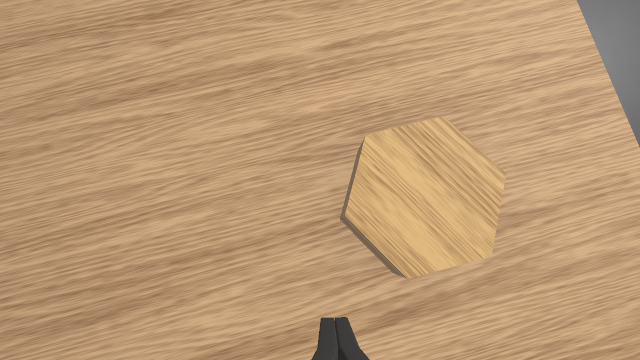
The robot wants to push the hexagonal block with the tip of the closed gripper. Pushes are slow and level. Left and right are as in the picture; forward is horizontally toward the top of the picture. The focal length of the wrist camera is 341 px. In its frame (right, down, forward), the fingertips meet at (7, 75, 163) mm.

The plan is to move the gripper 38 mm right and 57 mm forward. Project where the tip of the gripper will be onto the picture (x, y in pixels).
(407, 217)

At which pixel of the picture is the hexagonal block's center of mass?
(417, 197)

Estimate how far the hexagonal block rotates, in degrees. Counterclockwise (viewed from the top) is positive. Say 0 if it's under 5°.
0
